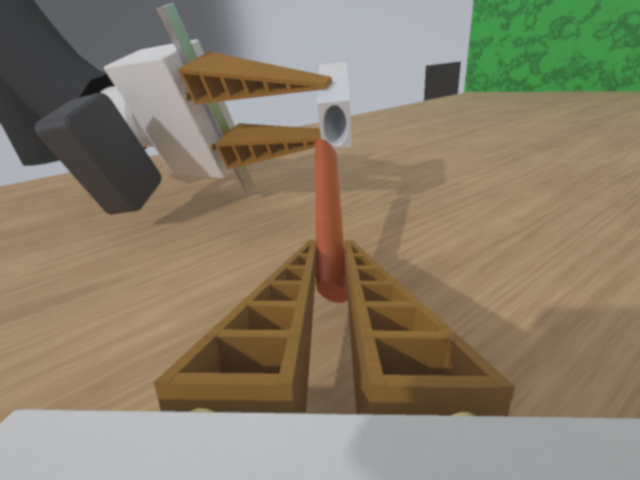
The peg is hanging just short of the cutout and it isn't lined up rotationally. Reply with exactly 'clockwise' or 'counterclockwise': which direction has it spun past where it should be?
counterclockwise

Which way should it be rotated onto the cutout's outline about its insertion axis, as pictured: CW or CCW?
CW

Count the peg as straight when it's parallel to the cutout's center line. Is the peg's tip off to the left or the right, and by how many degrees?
The left, 1.9°

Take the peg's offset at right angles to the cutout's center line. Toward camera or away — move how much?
10.9 mm toward the camera.

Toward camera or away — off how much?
10.9 mm away from the camera.

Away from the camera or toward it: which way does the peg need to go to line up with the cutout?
toward

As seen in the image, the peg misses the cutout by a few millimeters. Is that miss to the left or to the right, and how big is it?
To the left, 4.6 mm

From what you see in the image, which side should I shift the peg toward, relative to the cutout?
The right

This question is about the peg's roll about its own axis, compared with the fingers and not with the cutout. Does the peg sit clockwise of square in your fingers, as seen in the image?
No

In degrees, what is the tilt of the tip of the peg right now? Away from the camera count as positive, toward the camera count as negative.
-5.3°
